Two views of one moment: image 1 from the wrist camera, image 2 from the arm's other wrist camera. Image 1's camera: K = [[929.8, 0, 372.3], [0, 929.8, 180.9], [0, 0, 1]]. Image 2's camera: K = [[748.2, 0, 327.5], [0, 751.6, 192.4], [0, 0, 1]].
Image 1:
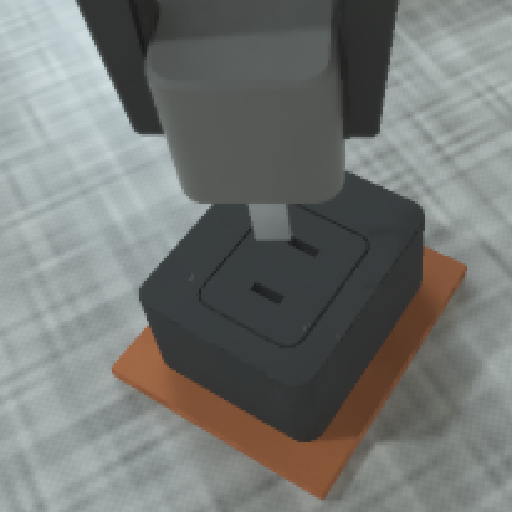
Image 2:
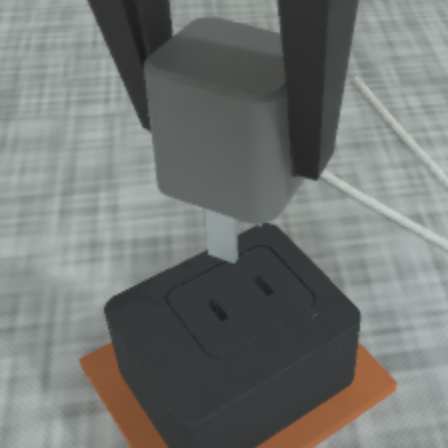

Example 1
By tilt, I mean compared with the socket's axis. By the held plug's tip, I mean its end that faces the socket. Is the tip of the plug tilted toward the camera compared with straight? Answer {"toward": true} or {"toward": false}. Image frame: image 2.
{"toward": true}
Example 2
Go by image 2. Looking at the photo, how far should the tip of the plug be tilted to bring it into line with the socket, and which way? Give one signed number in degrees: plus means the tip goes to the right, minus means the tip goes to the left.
2°
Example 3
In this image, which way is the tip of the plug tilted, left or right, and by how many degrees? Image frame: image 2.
Left, 2 degrees
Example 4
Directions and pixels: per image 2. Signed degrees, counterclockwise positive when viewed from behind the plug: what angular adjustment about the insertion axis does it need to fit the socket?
-30
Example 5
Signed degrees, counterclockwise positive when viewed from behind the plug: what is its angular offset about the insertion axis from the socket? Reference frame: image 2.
+30
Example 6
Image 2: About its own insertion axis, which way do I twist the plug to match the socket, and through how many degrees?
Clockwise, through 30 degrees.
